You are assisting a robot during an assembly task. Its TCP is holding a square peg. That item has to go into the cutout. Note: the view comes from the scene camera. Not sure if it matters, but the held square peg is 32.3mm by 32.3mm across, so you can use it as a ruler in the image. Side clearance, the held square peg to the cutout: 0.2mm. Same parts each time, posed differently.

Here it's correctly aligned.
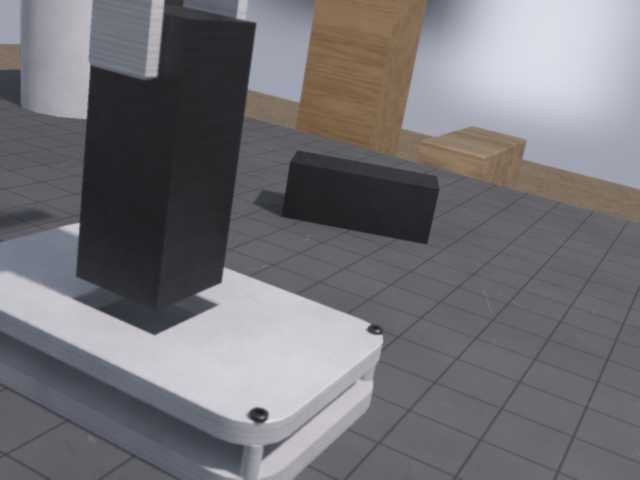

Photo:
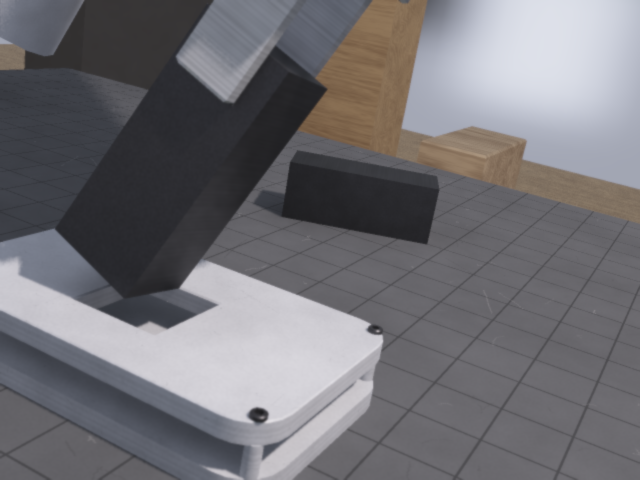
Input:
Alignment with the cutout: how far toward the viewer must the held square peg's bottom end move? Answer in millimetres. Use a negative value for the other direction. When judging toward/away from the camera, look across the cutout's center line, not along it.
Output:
7.5
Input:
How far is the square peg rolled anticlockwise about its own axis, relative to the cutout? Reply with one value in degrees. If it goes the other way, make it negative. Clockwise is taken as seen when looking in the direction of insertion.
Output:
3.7
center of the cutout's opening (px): (148, 301)

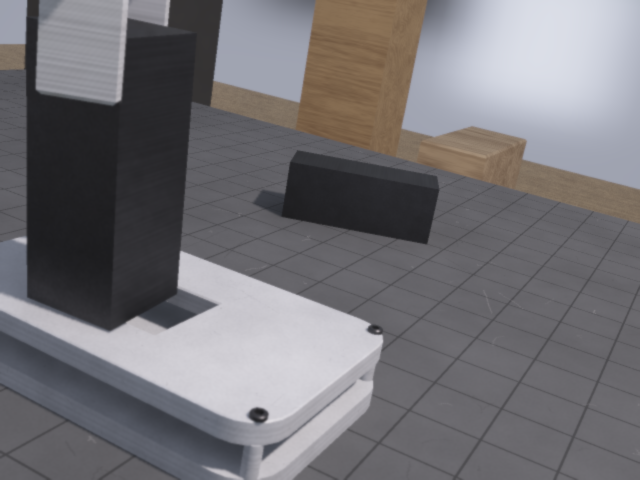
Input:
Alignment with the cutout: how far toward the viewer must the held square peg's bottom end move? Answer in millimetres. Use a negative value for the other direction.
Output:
-1.6
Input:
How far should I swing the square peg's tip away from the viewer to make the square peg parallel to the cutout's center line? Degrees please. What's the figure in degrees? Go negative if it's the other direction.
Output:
-2.3
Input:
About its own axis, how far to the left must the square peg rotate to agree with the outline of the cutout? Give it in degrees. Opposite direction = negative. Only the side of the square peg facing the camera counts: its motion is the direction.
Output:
3.1
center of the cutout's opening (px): (148, 301)

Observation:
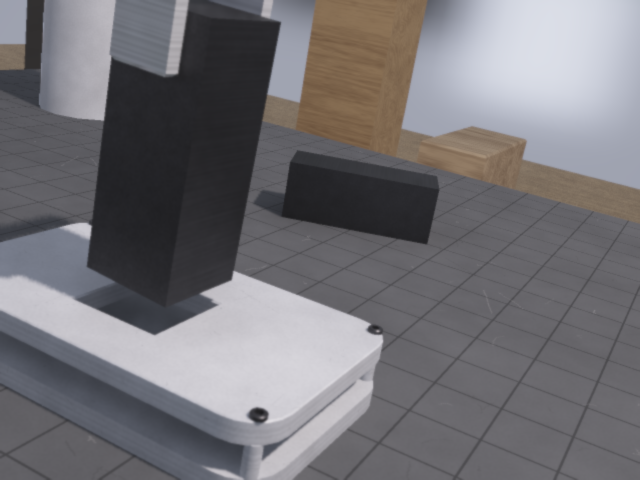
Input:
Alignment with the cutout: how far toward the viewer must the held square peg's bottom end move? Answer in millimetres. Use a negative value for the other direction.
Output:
-0.5
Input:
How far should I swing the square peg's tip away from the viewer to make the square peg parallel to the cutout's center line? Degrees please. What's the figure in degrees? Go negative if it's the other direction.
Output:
-2.4
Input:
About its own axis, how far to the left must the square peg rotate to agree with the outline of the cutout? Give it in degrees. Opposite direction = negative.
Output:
-1.6
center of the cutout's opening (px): (148, 301)

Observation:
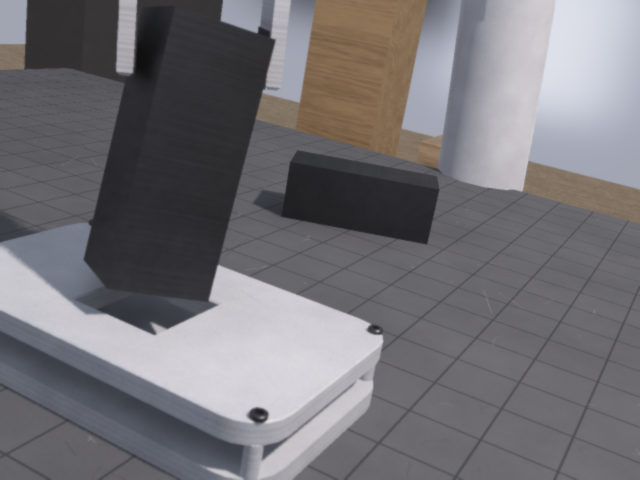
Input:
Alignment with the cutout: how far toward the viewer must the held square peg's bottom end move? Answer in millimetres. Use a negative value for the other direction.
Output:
2.0
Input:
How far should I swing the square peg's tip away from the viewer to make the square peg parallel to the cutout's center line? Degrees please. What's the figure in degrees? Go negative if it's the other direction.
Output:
9.9
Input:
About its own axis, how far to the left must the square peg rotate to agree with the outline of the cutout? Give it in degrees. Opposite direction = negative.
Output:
-33.7
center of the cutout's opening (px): (148, 301)
